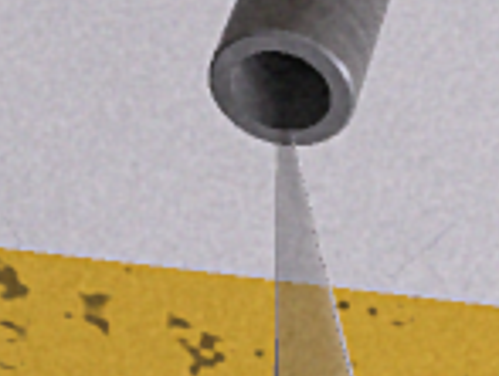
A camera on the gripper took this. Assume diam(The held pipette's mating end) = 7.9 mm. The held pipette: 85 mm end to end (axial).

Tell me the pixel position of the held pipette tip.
(284, 137)

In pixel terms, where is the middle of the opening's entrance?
(280, 91)

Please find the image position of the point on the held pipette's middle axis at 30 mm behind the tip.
(309, 342)

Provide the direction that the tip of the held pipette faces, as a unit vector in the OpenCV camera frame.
[-0.01, -0.55, 0.83]

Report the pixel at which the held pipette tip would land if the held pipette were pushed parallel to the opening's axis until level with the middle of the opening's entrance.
(292, 115)

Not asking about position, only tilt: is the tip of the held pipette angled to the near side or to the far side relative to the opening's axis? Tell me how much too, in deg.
Far side, 13 deg

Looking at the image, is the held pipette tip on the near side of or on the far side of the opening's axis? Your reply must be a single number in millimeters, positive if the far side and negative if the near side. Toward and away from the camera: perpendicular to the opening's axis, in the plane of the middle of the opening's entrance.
+2.3

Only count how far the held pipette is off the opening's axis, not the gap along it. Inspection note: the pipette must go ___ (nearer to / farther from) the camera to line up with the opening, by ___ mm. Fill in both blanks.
Nearer to, 2.3 mm

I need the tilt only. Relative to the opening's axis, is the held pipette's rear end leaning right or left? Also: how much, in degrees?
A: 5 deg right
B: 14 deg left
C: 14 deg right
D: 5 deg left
C

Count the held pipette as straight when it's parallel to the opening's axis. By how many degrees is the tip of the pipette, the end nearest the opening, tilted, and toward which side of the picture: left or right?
14° to the left
